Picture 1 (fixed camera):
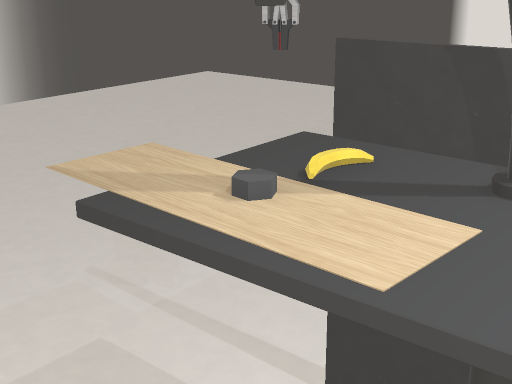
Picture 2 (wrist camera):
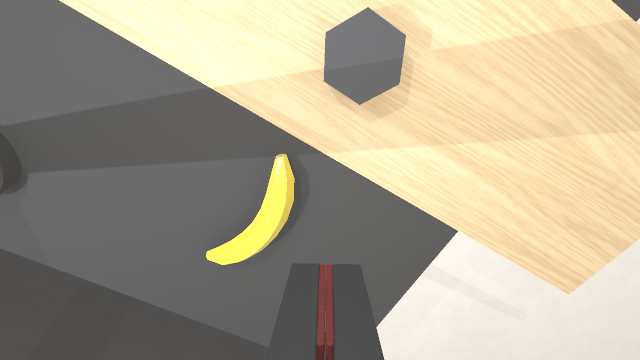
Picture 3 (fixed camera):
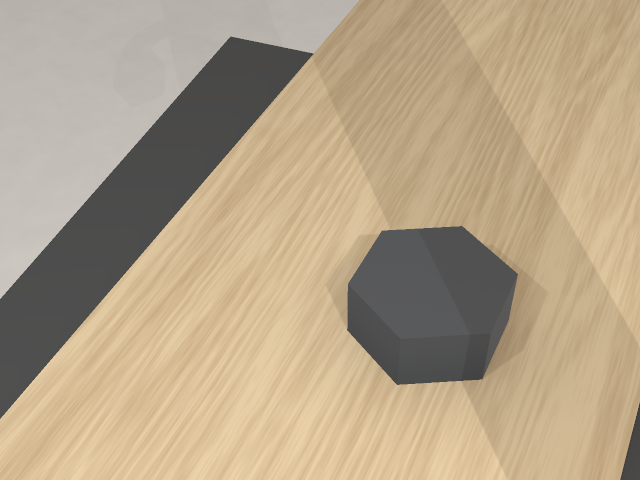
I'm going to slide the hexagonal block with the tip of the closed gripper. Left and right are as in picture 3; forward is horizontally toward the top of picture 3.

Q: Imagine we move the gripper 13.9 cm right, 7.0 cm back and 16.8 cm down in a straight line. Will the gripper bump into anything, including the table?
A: No
